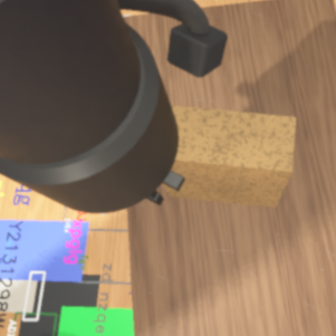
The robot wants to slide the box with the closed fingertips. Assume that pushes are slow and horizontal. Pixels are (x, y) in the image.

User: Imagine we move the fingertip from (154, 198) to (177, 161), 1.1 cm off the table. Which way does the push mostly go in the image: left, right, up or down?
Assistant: up

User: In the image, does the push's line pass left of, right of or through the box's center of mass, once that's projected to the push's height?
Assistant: Left of it

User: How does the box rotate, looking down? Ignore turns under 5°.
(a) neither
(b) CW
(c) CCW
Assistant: b
